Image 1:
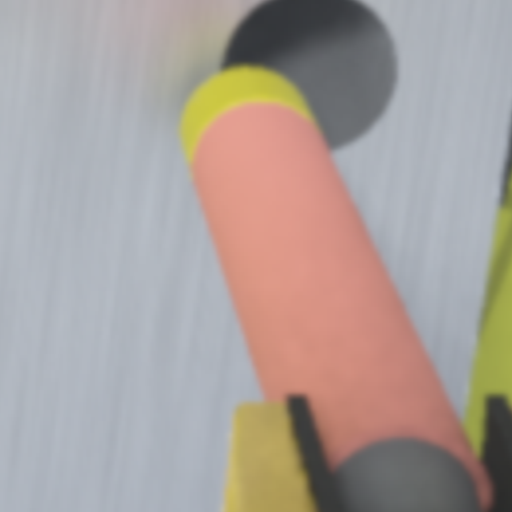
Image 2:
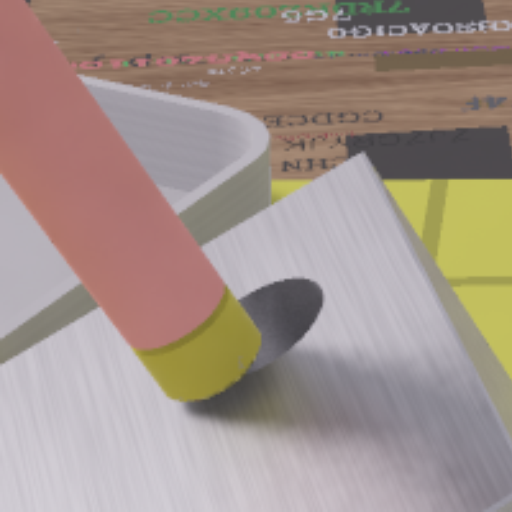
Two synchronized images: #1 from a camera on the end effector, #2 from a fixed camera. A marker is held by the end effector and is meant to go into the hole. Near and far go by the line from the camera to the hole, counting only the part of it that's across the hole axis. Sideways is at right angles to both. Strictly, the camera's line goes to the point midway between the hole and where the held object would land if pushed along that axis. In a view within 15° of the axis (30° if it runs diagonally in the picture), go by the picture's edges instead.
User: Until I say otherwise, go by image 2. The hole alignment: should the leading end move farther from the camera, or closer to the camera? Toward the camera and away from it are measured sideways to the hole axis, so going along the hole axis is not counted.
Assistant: farther

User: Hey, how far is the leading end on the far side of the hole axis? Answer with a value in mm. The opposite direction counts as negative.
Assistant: -4.5
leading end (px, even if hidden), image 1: (243, 126)
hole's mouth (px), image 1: (309, 71)
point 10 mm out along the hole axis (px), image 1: (330, 112)
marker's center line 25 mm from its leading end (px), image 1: (292, 246)
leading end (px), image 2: (217, 368)
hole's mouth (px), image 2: (259, 327)
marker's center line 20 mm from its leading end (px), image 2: (122, 237)
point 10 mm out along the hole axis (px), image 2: (213, 263)
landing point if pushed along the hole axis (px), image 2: (223, 376)
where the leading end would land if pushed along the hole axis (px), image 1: (241, 120)

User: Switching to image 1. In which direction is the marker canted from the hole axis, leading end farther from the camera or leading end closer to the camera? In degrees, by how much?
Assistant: 0 deg

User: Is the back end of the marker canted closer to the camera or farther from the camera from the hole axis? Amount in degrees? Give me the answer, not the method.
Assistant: 0 deg

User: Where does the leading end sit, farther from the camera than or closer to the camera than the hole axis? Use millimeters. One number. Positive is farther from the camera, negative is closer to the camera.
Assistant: 1.6

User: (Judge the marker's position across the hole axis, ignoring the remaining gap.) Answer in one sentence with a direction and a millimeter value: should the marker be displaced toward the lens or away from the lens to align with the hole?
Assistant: It should be displaced 1.6 mm toward the lens.
